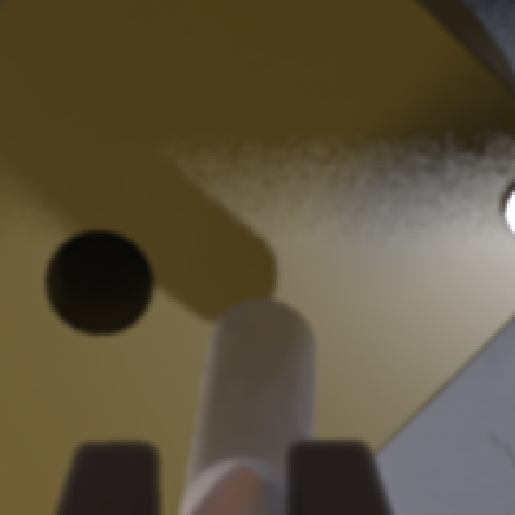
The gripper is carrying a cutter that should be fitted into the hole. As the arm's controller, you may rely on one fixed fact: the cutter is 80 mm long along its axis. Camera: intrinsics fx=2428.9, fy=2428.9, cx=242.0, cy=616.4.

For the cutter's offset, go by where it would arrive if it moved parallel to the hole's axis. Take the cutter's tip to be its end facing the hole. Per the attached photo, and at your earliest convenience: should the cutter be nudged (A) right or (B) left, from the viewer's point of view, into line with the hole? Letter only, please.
B

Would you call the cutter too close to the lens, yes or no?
No

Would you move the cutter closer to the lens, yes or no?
Yes

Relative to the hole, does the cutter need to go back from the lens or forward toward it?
Forward toward the lens, 1.0 mm.

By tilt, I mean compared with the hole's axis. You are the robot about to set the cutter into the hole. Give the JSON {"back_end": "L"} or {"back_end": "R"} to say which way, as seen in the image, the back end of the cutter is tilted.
{"back_end": "L"}

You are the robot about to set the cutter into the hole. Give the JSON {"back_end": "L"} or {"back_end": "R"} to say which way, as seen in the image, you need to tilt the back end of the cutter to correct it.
{"back_end": "R"}
